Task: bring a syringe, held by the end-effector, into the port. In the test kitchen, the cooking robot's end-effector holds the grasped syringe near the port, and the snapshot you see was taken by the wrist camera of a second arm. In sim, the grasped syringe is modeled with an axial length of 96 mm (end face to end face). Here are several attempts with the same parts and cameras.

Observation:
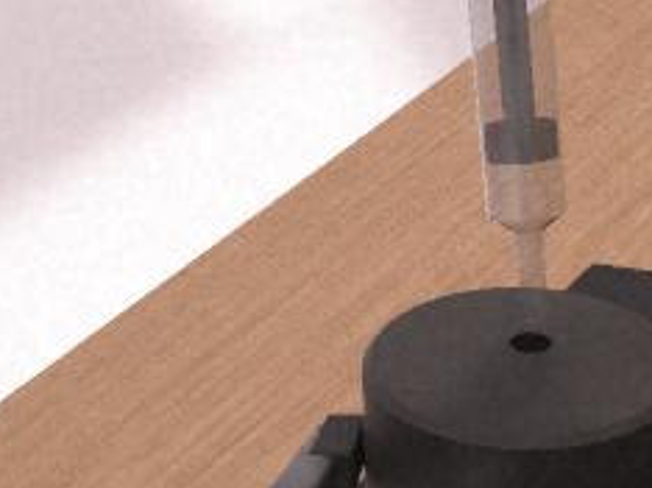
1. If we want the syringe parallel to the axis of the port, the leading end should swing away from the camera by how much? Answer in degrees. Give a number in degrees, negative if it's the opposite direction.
+7

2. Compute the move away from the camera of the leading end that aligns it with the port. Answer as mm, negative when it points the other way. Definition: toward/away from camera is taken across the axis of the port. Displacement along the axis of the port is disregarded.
-3.7

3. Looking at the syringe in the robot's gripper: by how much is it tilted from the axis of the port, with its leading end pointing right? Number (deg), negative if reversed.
+7

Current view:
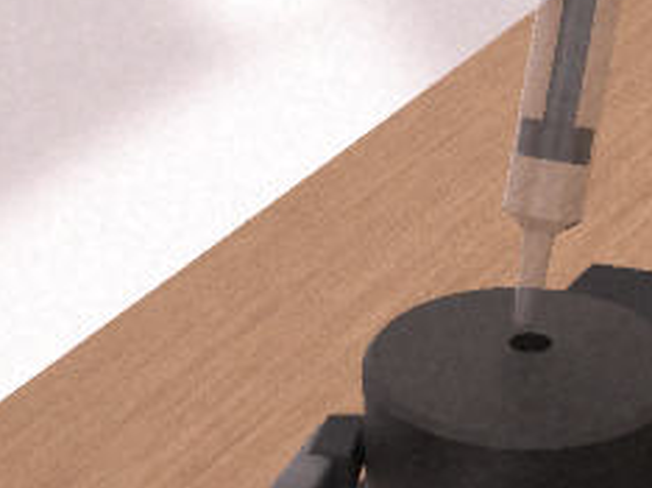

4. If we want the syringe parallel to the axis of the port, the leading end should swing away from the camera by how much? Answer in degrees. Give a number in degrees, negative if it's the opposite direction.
+14

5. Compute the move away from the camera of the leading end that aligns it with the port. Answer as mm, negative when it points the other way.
+0.2

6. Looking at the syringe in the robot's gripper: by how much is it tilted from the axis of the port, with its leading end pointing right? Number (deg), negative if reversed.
-8

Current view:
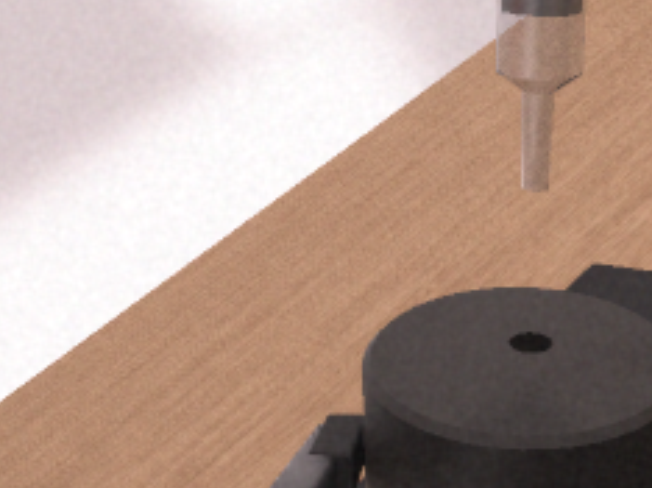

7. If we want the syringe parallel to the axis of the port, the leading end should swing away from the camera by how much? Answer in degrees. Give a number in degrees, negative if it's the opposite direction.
0

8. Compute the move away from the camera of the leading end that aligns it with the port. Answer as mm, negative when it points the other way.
0.0

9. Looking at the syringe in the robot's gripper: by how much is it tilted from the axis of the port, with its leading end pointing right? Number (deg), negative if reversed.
0

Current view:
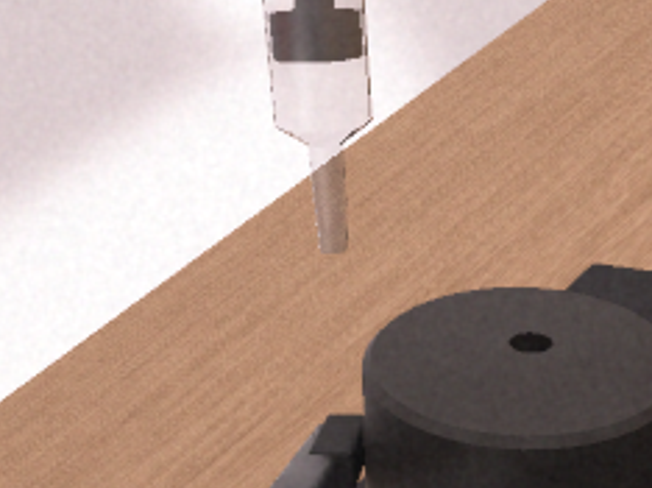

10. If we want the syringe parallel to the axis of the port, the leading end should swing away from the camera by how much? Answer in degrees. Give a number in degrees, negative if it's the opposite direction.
+2

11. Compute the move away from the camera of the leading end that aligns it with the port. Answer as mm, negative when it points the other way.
+12.1

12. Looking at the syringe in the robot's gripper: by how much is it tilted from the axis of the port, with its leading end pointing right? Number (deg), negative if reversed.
+3

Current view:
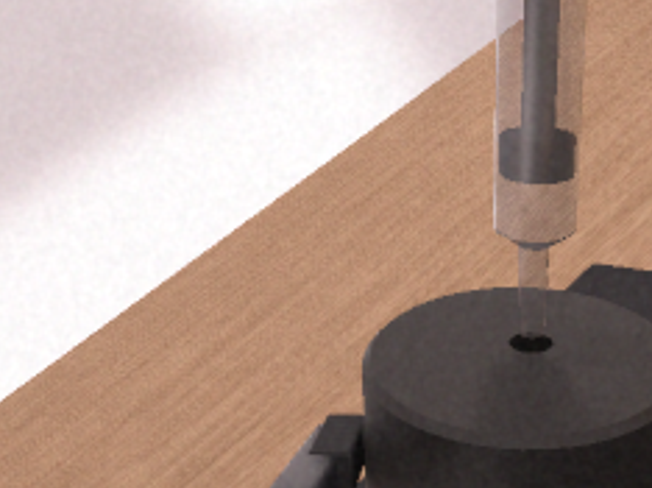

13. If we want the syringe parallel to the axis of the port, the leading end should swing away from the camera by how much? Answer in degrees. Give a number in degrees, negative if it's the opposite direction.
0

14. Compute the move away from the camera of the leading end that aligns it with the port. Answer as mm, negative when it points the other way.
0.0

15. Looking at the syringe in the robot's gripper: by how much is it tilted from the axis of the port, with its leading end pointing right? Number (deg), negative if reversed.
0
